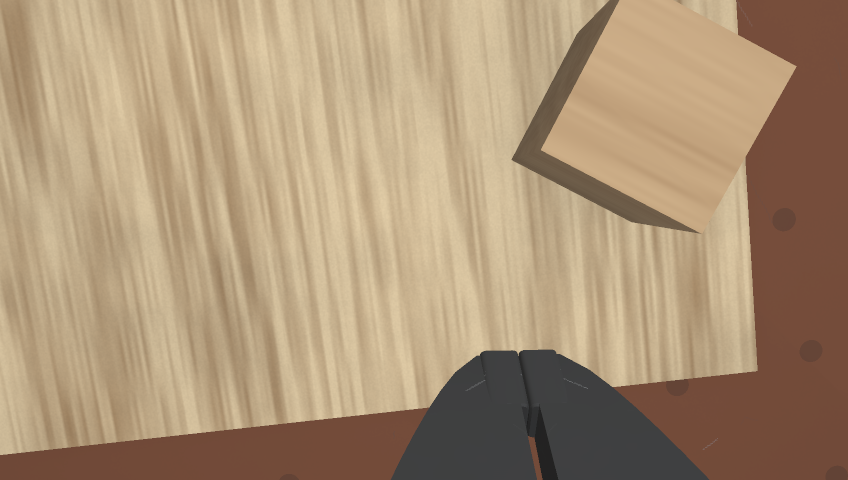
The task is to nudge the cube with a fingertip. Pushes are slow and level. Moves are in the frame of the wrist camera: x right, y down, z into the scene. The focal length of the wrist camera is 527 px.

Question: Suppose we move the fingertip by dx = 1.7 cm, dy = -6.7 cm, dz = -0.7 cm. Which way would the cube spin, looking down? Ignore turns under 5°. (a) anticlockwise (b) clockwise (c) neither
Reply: b

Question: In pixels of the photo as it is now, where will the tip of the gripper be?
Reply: (587, 106)

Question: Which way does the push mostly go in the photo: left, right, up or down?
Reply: up

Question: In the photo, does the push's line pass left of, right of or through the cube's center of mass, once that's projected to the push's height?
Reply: Left of it
